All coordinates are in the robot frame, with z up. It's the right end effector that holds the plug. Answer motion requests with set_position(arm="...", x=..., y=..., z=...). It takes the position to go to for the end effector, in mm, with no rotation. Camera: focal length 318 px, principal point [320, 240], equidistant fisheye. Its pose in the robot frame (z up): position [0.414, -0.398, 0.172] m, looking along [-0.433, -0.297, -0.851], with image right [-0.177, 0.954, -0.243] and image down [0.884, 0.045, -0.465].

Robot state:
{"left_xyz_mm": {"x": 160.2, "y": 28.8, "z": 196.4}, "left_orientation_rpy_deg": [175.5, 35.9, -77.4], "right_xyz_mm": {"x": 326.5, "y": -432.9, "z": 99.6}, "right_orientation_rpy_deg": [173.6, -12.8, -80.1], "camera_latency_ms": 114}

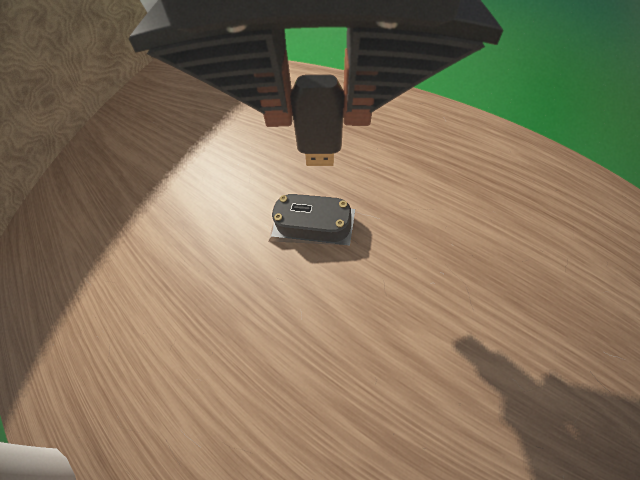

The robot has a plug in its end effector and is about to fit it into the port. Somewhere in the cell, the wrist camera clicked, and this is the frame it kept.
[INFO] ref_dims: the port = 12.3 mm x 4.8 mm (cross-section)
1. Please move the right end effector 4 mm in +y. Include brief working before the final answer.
Now at {"x": 326.5, "y": -432.9, "z": 99.6}
Move by {"x": 0.0, "y": 4.0, "z": 0.0}
x: 326.5 + 0.0 = 326.5
y: -432.9 + 4.0 = -428.9
z: 99.6 + 0.0 = 99.6
Answer: set_position(arm="right", x=326.5, y=-428.9, z=99.6)
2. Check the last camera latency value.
114 ms
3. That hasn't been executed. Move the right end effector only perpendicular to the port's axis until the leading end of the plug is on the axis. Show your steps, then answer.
Now at {"x": 326.5, "y": -432.9, "z": 99.6}
Move by {"x": -9.4, "y": -18.9, "z": 2.8}
x: 326.5 - 9.4 = 317.1
y: -432.9 - 18.9 = -451.8
z: 99.6 + 2.8 = 102.4
Answer: set_position(arm="right", x=317.1, y=-451.8, z=102.4)
